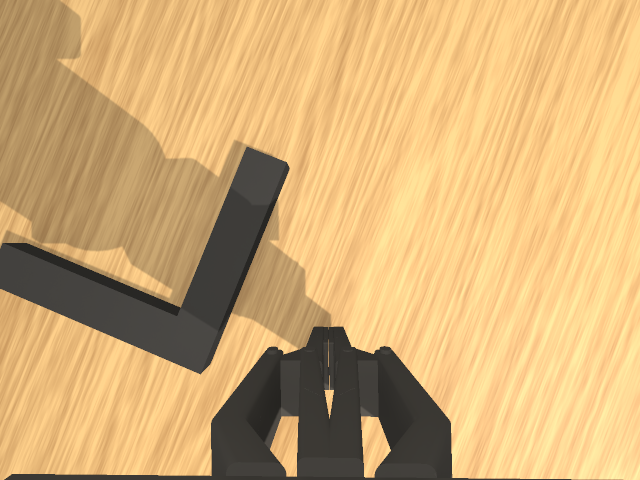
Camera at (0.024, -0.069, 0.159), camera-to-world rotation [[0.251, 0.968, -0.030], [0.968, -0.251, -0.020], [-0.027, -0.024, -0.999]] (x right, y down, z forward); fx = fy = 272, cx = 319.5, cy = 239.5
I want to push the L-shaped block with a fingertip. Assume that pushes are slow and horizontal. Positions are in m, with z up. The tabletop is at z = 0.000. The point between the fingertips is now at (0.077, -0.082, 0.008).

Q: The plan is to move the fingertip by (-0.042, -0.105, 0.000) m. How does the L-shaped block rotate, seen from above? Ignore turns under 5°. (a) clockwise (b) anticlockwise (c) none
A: a

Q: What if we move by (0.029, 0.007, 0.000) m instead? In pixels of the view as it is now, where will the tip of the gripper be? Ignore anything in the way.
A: (353, 394)
